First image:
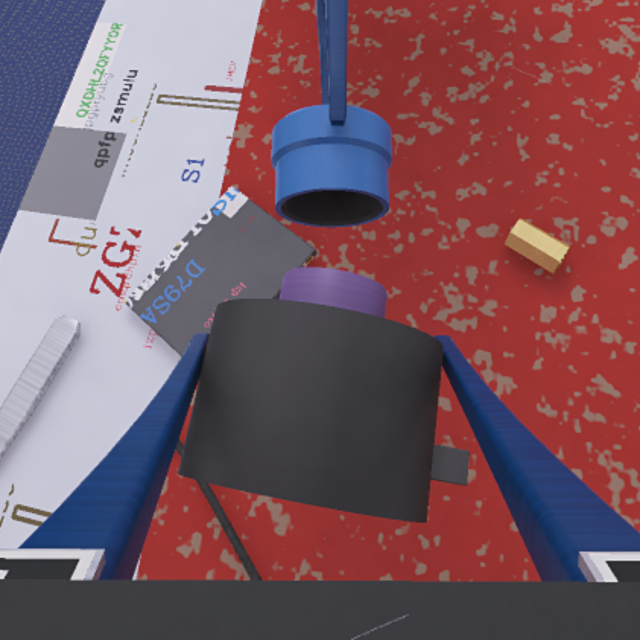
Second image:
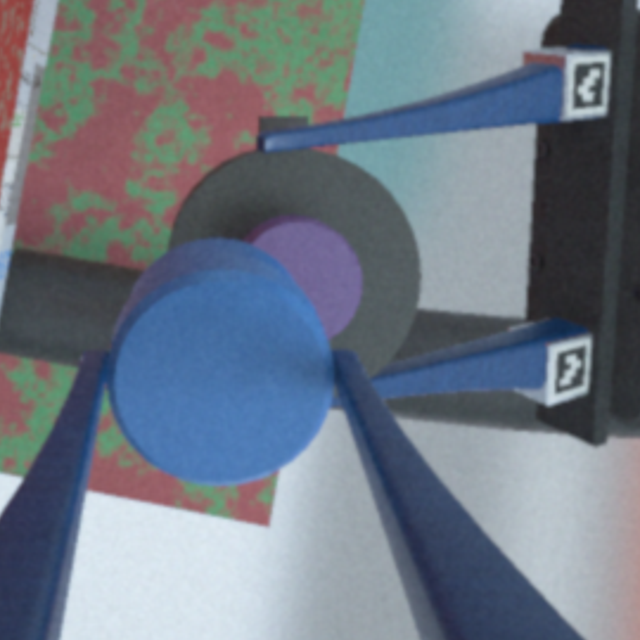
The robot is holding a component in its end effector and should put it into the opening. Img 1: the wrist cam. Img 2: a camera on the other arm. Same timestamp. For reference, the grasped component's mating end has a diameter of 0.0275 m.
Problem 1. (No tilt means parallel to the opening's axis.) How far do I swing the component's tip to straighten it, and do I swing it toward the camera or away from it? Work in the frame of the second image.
10°, away from the camera
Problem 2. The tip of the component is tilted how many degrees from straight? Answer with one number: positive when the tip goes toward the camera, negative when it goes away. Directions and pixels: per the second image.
+10°
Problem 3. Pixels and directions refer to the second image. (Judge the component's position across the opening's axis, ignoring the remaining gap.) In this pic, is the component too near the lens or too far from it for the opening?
Too far
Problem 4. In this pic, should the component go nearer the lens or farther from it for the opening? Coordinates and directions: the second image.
Nearer
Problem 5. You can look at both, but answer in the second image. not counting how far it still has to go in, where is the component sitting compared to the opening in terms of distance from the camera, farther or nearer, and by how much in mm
farther, 4 mm
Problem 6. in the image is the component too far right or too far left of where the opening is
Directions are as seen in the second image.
too far right
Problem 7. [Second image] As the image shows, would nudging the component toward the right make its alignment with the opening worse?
Yes
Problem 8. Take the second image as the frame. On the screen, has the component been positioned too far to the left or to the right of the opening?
It has been positioned too far to the right.
